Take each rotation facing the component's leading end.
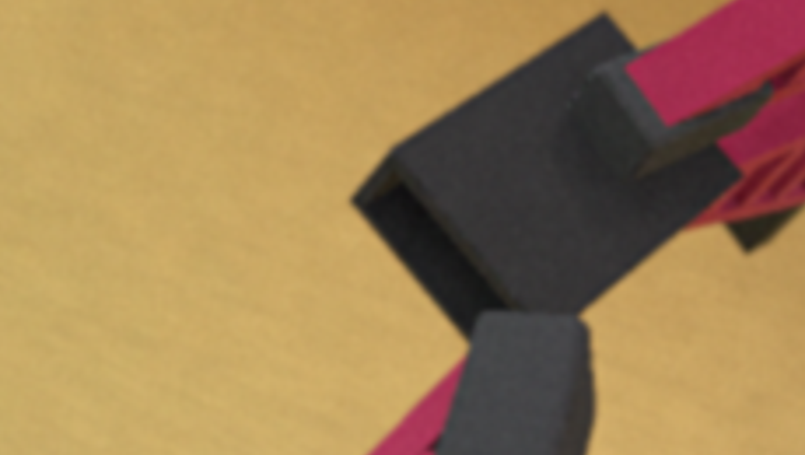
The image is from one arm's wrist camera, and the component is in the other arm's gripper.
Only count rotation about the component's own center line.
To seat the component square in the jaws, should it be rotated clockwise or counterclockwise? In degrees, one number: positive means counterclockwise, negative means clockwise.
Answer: 4
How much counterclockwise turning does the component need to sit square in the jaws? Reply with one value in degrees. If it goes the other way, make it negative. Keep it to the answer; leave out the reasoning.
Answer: 4
